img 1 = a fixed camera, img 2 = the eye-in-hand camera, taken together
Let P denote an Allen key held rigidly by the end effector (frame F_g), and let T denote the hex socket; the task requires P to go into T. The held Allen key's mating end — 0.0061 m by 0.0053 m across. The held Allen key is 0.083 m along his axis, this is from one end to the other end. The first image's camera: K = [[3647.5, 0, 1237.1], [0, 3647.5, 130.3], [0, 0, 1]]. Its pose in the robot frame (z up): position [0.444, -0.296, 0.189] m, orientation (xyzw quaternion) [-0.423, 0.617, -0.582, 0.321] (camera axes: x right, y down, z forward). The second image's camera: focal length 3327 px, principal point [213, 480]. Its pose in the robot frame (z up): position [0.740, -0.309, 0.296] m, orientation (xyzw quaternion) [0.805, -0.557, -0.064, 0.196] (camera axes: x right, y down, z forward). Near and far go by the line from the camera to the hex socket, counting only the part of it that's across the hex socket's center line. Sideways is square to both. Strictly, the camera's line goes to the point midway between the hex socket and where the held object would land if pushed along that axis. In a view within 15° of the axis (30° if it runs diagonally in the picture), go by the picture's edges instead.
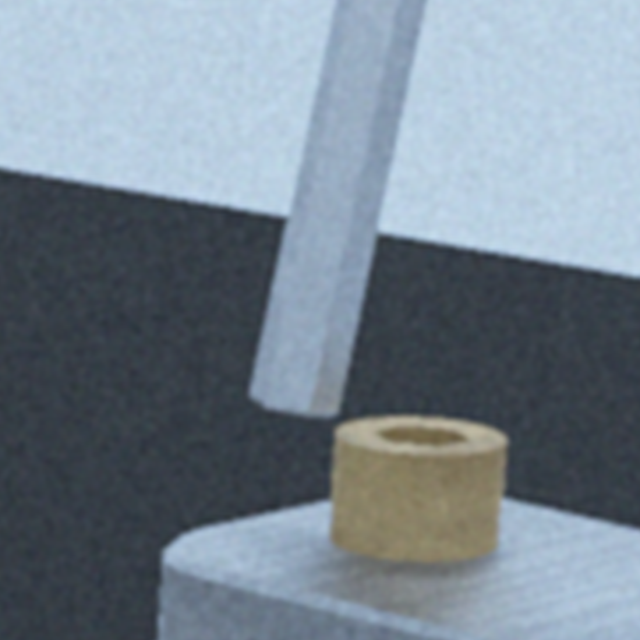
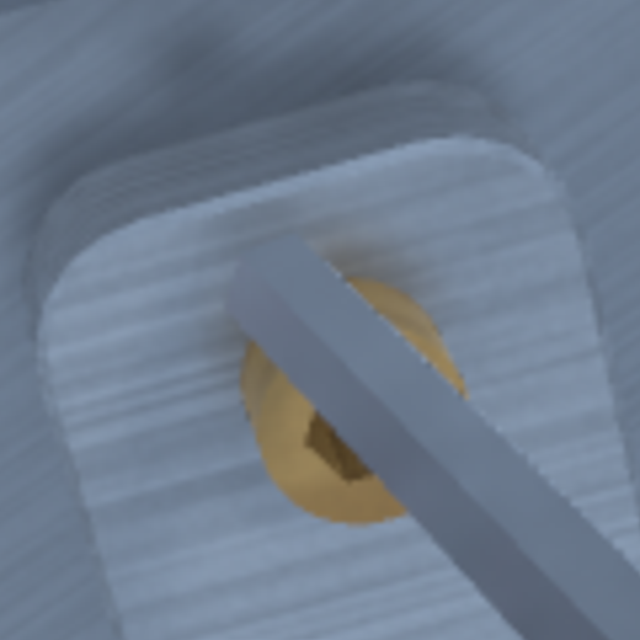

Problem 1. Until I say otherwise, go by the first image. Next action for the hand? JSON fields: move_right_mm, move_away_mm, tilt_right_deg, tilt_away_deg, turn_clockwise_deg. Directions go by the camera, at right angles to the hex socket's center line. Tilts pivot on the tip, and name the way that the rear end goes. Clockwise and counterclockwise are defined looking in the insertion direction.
{"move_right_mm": 8.8, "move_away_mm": -4.0, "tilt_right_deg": -8, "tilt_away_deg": -6, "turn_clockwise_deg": 1}
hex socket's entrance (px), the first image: [421, 435]
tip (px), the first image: [292, 408]
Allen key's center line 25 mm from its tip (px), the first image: [369, 56]
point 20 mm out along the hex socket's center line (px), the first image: [442, 149]
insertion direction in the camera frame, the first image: [-0.10, 0.99, 0.12]
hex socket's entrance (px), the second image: [365, 426]
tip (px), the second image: [277, 286]
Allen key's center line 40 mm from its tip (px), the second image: [570, 591]
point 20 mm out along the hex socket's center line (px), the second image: [430, 581]
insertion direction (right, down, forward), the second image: [-0.12, -0.39, 0.92]
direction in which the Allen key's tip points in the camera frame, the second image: [-0.29, -0.37, 0.88]
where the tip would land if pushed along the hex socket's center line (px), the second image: [275, 282]
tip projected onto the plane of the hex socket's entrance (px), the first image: [291, 417]
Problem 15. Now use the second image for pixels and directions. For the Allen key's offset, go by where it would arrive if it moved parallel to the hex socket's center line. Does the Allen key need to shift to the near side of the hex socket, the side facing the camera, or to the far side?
far
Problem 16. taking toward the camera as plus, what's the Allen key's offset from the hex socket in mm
+9.5 mm
